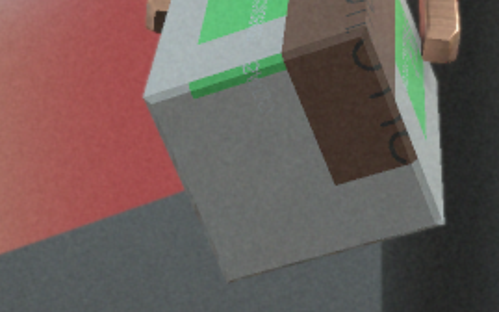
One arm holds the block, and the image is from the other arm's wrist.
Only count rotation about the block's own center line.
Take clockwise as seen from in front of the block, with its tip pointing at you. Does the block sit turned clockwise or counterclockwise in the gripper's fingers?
Counterclockwise
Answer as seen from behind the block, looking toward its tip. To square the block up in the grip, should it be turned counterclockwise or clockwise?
Counterclockwise
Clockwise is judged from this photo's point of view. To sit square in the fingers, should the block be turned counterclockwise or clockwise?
Clockwise
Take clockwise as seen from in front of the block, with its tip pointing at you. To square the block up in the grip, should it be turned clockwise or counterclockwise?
Clockwise
